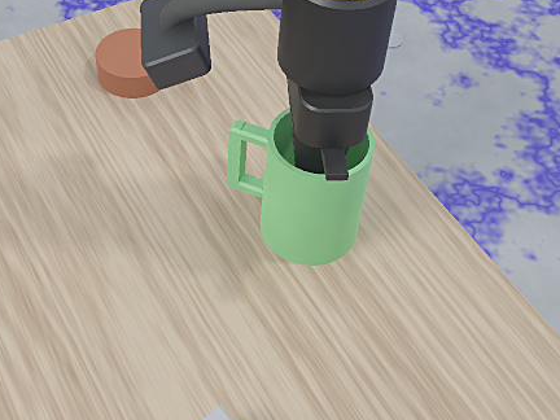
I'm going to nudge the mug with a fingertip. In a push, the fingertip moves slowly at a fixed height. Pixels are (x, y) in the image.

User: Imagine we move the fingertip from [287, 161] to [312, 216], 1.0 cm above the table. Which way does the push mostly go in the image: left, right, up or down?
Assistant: down

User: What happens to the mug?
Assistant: It slides, and turns clockwise by about 25° (seen from above).
